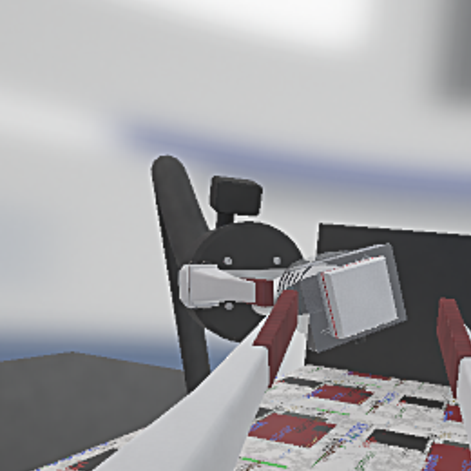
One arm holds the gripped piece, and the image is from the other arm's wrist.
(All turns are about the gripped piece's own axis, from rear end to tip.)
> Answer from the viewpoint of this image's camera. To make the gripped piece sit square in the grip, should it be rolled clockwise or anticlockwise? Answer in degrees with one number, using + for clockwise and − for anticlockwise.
+13
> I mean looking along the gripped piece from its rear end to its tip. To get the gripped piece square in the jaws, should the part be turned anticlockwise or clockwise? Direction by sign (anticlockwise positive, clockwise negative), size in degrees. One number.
+13
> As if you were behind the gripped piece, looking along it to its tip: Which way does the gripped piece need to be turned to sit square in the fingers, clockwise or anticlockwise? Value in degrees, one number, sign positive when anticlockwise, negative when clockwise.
+13
